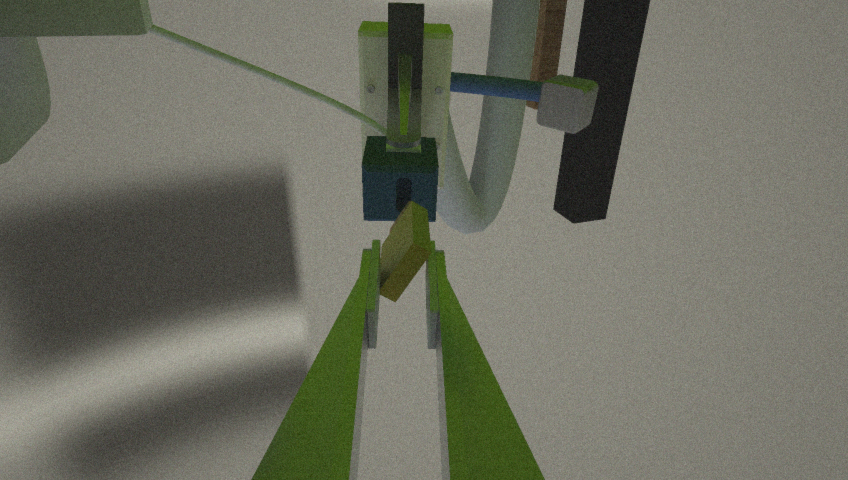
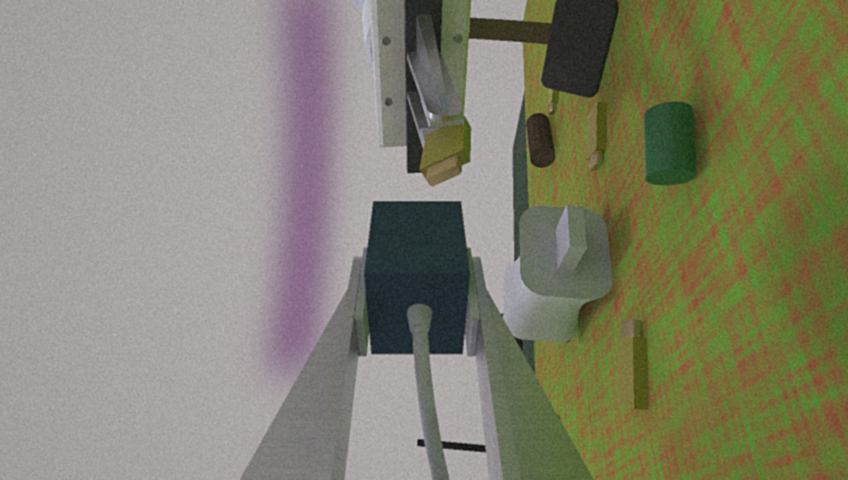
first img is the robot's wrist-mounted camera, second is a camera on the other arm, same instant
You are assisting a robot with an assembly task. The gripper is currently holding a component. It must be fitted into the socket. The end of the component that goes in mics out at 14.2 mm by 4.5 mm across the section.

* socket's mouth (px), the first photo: (403, 195)
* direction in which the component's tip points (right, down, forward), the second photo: [-0.09, 0.62, -0.78]
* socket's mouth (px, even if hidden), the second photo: (419, 233)
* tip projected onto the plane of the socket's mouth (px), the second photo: (448, 232)

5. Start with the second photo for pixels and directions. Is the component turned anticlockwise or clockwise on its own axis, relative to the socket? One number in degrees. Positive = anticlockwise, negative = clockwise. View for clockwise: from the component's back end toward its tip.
-31

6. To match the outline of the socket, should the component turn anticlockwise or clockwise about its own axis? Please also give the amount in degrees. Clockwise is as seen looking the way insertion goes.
anticlockwise, 31°
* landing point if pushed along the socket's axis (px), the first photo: (405, 175)
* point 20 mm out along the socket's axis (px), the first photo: (403, 219)
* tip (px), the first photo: (404, 218)

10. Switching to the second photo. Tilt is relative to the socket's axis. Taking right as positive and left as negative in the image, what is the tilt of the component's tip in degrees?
-6°

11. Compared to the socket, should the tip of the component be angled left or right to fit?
Right.
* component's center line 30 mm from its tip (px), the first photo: (404, 259)

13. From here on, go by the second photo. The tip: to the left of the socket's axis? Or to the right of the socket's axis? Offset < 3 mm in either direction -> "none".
right

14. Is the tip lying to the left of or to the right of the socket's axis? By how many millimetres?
right, 9.4 mm
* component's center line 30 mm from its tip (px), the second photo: (447, 139)
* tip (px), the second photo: (443, 176)
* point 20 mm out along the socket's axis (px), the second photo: (419, 199)

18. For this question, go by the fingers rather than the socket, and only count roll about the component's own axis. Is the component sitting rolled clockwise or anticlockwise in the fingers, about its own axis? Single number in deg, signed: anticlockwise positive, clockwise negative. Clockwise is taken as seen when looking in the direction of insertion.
-31
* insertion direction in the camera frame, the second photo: [0.01, 0.62, -0.78]
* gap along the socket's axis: 35.3 mm
